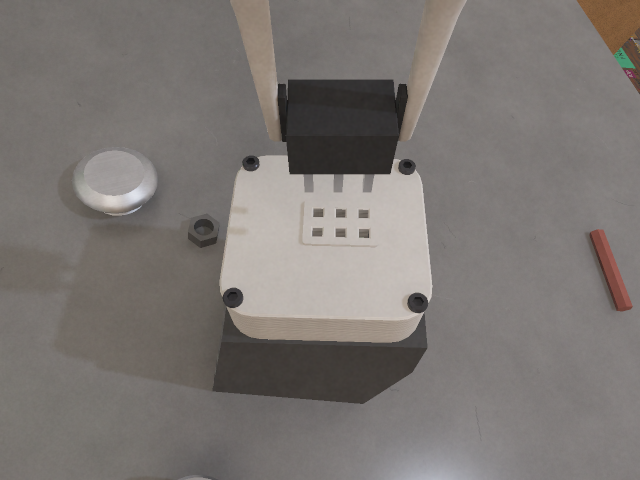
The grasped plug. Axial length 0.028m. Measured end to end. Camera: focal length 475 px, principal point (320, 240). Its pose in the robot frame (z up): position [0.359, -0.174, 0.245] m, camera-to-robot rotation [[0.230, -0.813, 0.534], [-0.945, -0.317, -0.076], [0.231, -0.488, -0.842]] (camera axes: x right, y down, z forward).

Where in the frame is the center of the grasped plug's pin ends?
(337, 176)
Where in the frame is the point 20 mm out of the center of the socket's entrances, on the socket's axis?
(343, 187)
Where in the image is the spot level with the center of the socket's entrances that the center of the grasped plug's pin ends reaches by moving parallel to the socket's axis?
(334, 236)
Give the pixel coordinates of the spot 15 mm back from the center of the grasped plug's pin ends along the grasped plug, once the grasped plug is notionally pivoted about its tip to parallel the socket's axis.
(339, 139)
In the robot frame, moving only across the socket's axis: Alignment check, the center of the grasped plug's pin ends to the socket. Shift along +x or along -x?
+x
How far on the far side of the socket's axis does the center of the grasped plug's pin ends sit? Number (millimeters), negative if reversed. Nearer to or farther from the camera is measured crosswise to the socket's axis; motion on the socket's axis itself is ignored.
-6.0
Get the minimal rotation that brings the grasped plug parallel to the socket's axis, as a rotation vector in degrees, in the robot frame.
[-1, 3, -1]
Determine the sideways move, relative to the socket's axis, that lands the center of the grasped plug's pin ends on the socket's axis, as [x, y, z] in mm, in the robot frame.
[6.2, -0.7, 0.5]
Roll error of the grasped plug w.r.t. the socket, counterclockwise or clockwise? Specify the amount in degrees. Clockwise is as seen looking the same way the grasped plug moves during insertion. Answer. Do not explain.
2° counterclockwise
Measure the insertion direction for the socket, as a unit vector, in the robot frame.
[0.05, -0.23, -0.97]
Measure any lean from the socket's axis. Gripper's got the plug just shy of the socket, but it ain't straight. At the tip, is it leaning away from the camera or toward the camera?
Away
